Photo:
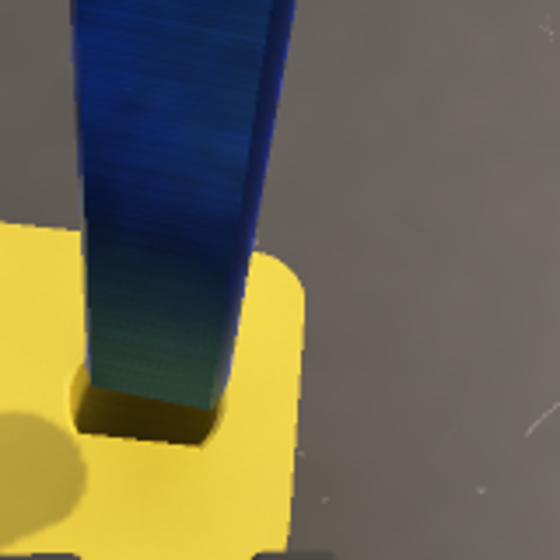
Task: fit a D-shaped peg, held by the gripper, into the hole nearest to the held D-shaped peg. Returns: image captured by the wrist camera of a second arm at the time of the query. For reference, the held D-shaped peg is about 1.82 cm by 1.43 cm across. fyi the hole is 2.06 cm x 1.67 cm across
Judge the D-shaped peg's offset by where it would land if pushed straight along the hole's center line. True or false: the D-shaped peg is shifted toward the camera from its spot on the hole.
True
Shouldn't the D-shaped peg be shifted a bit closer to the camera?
No
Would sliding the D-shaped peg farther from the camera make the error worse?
No
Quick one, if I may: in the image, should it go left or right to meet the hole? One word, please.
left
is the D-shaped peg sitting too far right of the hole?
yes
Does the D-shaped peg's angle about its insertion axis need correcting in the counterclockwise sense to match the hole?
Yes.
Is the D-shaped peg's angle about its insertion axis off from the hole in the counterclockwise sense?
No.
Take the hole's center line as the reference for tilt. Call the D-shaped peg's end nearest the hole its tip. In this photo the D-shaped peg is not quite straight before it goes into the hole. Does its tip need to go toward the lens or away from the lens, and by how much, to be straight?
Toward the lens, 3°
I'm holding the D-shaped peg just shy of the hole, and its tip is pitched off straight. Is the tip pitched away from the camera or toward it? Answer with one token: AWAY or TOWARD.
AWAY
